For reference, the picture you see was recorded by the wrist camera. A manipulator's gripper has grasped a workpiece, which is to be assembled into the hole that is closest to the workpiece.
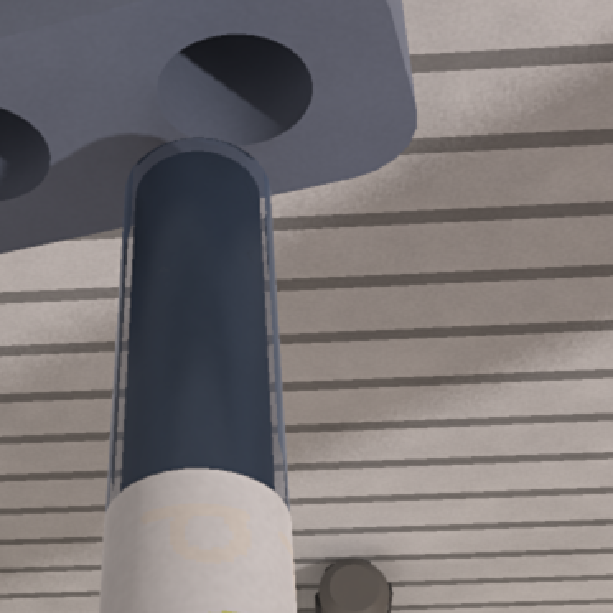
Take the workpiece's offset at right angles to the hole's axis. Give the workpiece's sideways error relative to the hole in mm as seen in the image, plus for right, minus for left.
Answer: -4.4 mm

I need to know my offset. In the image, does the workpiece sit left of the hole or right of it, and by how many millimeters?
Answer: Left of it, 4.4 mm

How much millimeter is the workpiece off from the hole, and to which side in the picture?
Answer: 4.4 mm to the left

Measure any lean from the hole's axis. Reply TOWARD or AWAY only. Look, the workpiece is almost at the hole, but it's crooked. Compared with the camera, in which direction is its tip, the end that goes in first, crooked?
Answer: AWAY

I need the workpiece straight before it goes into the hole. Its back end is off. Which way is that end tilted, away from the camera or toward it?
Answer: Toward the camera.

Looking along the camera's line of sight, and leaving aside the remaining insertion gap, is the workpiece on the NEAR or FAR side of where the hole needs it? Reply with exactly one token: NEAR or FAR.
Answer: FAR

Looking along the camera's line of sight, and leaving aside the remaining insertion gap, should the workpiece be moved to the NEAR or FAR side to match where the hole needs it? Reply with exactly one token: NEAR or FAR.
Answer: NEAR
